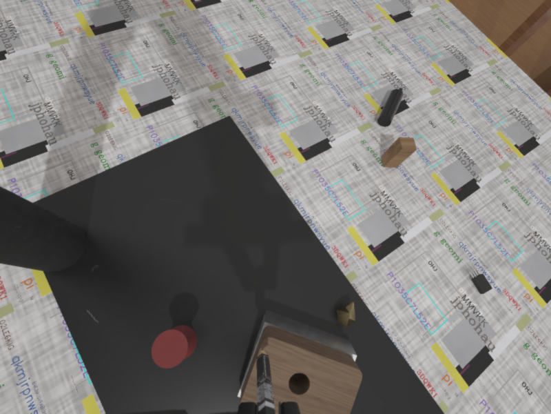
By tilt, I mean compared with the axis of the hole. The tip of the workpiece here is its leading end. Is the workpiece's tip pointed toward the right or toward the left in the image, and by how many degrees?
Toward the left, 4°

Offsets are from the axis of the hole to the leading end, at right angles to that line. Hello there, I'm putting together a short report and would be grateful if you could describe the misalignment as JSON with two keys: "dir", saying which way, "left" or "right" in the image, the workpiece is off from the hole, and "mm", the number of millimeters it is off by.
{"dir": "left", "mm": 28.4}

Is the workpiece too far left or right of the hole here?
left

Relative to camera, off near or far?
Near

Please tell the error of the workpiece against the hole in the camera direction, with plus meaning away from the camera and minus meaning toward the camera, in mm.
-30.7 mm
